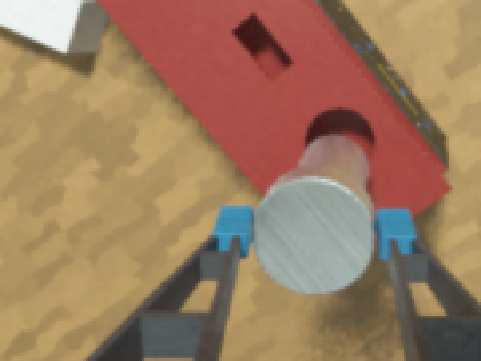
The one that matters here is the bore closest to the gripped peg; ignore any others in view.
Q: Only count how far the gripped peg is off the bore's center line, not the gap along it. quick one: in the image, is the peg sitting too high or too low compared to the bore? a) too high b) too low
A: b
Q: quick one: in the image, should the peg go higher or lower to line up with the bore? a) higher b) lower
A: a
